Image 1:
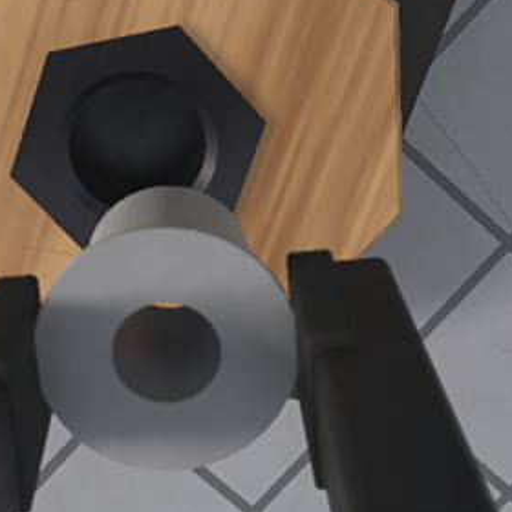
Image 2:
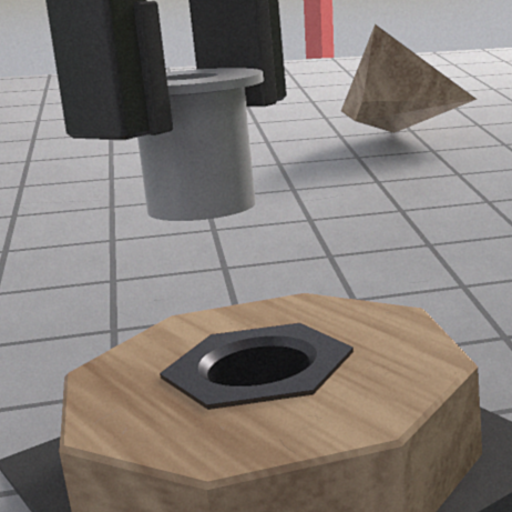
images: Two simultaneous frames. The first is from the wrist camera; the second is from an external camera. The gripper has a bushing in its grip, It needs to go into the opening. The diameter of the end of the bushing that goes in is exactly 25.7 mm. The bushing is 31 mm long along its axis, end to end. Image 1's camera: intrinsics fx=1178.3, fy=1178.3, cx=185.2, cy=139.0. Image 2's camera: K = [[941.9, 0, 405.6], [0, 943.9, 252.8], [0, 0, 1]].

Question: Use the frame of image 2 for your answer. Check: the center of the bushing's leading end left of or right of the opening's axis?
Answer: left
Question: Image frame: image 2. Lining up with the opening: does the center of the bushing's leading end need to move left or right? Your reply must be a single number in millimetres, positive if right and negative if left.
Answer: 8.5
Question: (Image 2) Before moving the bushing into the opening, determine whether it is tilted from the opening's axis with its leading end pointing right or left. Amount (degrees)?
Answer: left, 1°
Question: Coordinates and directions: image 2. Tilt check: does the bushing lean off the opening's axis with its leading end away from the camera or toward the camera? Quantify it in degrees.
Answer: toward, 2°
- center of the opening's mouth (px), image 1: (137, 149)
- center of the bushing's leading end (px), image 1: (169, 264)
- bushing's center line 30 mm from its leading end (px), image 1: (166, 349)
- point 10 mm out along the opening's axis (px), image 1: (137, 164)
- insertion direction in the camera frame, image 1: [-0.04, -0.27, 0.96]
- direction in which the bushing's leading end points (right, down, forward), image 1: [0.00, -0.27, 0.96]
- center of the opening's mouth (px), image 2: (257, 359)
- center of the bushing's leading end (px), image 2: (202, 207)
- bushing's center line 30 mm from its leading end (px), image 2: (187, 81)
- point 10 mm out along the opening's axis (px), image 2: (253, 323)
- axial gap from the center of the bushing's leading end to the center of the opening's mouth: 41.2 mm
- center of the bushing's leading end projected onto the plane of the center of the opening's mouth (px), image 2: (224, 363)
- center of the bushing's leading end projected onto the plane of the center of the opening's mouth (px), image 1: (164, 184)
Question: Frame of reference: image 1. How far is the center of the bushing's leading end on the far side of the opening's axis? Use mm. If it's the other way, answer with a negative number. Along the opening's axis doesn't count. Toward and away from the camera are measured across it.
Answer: 7.0
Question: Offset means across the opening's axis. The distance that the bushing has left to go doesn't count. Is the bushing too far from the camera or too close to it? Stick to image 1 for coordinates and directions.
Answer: Too far from the camera, by 7.0 mm.
